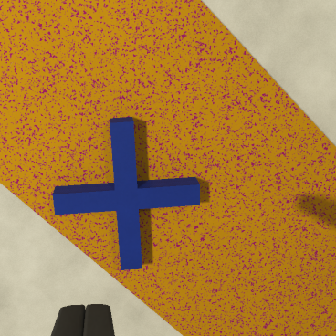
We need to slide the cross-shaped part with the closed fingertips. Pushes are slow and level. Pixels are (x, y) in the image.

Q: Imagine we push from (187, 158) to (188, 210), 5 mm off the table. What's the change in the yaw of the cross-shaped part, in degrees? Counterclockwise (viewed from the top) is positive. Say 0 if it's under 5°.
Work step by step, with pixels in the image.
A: In the image, it goes mostly down.
The center of mass is at (126, 195).
The push's line passes right of the center of mass.
Pushing down, right of the center of mass, turns it clockwise.
Answer: -26
